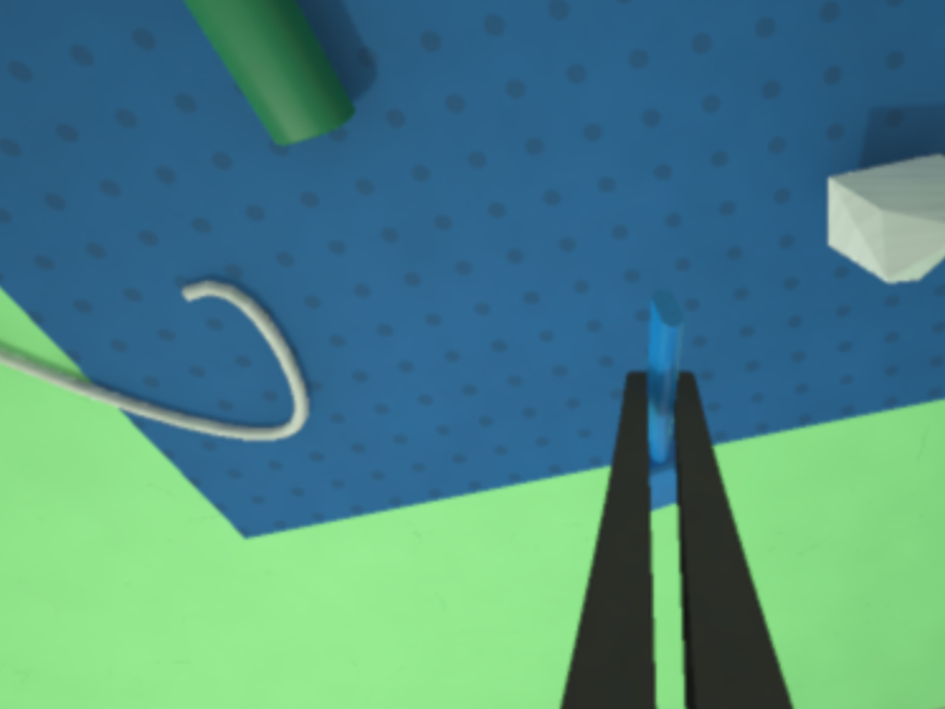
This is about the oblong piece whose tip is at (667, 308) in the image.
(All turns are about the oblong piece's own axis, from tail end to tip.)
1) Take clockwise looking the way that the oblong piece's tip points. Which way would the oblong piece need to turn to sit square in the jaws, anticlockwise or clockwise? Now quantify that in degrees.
19 degrees anticlockwise

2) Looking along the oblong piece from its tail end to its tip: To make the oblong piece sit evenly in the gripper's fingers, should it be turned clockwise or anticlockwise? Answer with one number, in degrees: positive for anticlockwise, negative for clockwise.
19

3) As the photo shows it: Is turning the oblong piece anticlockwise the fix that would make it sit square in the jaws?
No
